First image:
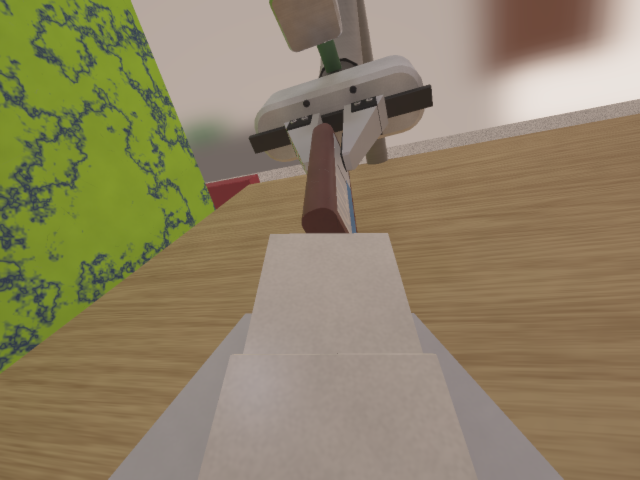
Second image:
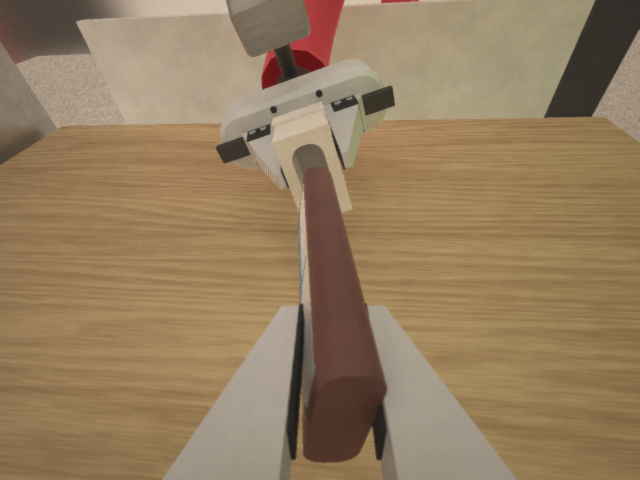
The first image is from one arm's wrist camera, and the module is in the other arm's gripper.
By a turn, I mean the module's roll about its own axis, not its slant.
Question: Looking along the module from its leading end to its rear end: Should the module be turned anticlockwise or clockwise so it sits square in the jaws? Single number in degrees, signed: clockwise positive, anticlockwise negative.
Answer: 9
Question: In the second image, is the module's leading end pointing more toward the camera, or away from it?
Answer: Away
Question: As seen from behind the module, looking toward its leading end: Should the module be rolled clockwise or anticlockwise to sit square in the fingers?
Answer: Anticlockwise
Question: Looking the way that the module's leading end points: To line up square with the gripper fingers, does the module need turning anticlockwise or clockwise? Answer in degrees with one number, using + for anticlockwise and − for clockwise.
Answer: 9
